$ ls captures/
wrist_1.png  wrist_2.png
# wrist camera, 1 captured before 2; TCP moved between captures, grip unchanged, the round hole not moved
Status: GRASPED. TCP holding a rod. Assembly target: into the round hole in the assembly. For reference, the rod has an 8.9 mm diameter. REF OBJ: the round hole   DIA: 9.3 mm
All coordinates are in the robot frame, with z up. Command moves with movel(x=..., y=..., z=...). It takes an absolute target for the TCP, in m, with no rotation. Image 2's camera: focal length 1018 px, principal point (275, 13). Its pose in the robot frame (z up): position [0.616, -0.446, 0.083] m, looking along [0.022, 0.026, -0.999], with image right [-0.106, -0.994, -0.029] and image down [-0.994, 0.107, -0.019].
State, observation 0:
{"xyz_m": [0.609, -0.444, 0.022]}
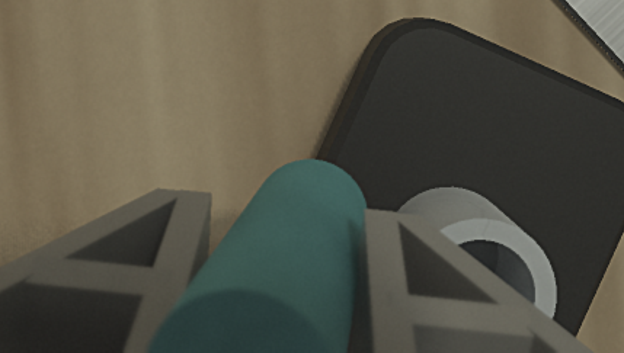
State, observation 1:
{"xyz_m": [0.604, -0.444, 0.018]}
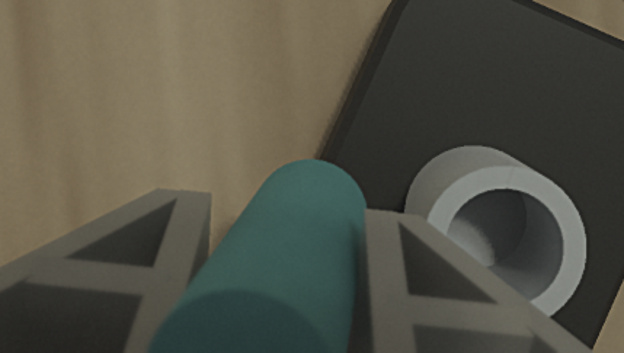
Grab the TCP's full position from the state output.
[0.604, -0.444, 0.018]

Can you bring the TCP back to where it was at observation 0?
movel(x=0.609, y=-0.444, z=0.022)
